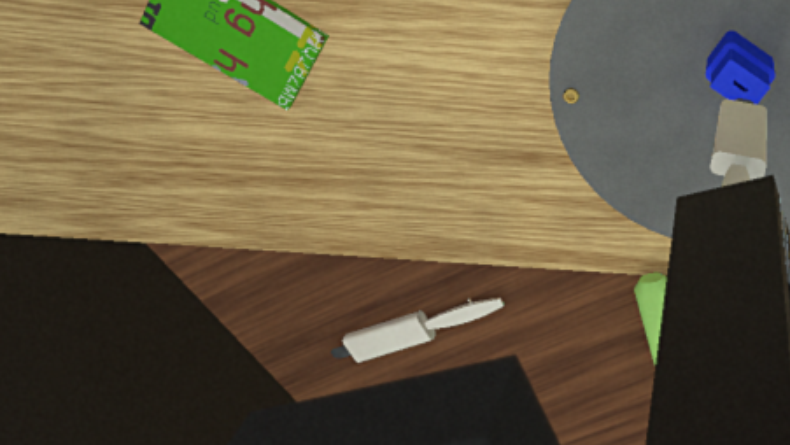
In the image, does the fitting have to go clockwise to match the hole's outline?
Yes.
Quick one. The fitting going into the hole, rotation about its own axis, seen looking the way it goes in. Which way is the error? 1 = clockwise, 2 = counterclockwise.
2
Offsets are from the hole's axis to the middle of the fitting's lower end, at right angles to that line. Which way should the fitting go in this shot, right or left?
It should go left.
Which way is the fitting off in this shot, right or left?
It's off to the right.
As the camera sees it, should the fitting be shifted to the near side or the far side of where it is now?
the far side
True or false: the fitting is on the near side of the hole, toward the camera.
True
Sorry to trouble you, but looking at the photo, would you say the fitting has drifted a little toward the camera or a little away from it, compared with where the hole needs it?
toward
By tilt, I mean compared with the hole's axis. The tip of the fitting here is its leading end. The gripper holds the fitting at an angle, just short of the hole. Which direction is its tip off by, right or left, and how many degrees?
Right, 2.0 degrees
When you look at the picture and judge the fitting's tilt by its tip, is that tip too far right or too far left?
The tip is too far right.
